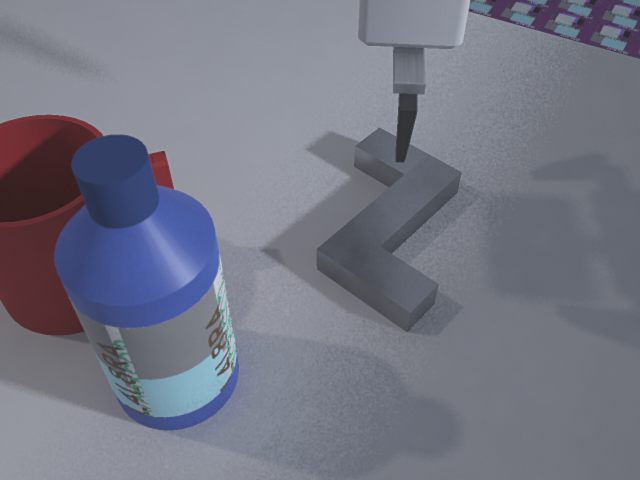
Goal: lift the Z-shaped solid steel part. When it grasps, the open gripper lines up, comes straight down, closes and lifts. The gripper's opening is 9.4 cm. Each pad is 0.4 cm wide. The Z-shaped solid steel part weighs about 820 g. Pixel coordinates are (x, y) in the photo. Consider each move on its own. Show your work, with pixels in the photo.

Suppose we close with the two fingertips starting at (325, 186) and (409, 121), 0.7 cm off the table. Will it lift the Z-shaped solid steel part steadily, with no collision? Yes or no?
Way in: clear.
The fingers overlap it by 1.2 cm from their tips.
Width at the pads: 2.6 cm
Once gripped, the pads press on it head-on.
Weight: about 820 g
Center of mass: (391, 219), 6.9 cm horizontally from the middle of where it's gripped
That's more twist than the pads can resist.
Answer: No

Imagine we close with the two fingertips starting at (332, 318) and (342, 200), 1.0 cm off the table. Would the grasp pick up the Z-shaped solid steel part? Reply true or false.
Way in: clear.
The fingers overlap it by 1.0 cm from their tips.
They meet a corner or a slope.
That's too steep for friction to hold.
Answer: false
